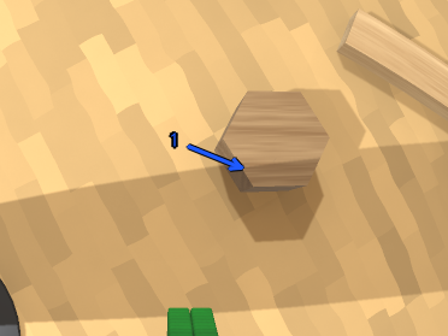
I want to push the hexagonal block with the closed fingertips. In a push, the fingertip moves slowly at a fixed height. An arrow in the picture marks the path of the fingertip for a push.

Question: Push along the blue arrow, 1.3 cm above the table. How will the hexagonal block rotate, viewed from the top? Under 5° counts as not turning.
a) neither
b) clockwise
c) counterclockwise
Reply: c

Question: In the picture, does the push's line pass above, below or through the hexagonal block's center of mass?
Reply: Below it

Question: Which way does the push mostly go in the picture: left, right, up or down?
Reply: right
